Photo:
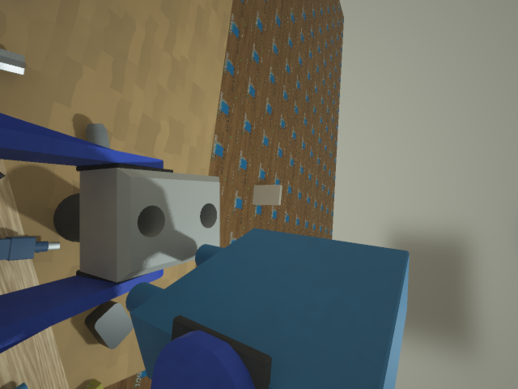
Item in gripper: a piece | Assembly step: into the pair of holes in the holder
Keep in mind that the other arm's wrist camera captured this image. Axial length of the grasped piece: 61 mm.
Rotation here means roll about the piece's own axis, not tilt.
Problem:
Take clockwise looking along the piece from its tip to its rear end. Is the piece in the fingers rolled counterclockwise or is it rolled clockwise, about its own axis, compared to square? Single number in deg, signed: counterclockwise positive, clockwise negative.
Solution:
-20
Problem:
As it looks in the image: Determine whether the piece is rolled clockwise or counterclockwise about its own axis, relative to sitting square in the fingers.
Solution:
Counterclockwise
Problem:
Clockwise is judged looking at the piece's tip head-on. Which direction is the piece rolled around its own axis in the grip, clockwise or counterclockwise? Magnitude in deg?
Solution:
20° clockwise
